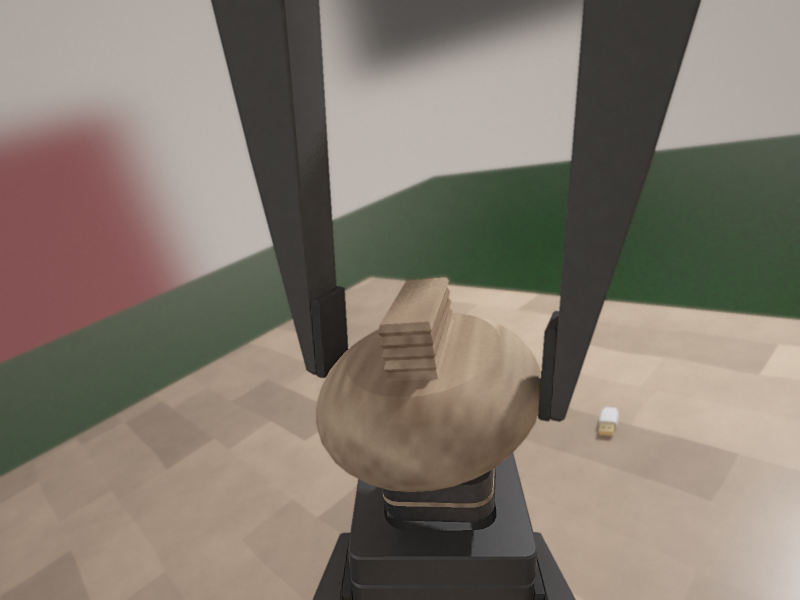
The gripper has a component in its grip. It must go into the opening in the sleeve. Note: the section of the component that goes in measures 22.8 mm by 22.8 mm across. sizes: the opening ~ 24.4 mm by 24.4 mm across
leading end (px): (443, 485)
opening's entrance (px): (438, 487)
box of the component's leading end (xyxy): [385, 455, 494, 523]
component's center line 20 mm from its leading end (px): (432, 406)
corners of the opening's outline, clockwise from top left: (388, 453), (485, 452), (500, 530), (382, 530)
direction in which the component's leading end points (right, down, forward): [0.15, 0.94, 0.32]
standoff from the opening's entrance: 4.1 mm
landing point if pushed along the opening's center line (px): (443, 499)
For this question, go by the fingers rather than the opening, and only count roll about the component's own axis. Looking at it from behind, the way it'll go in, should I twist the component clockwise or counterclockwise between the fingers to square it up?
clockwise
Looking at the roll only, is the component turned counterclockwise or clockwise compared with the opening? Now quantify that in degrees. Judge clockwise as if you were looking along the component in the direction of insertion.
9.4° clockwise
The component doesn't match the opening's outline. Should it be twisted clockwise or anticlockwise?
anticlockwise
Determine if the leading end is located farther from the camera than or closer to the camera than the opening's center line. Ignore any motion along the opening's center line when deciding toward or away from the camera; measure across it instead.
closer
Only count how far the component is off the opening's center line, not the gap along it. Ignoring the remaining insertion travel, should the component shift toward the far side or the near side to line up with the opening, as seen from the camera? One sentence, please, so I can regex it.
It should shift toward the far side.
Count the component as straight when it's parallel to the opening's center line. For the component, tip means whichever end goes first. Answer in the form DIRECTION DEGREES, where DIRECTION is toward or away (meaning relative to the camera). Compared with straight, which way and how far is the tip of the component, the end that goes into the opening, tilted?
toward 3.9
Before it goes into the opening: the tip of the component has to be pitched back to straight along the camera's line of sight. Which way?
Away from the lens
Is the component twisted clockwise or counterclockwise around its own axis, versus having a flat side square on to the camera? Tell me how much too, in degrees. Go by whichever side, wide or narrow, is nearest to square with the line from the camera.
12.6° clockwise
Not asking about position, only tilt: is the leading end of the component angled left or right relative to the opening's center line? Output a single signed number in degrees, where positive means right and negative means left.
6.6
